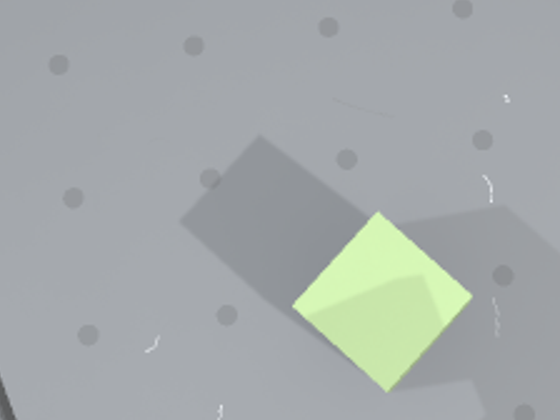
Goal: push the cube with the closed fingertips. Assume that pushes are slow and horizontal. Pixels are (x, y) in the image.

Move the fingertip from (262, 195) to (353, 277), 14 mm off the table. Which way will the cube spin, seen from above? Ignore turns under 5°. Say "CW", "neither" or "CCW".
neither
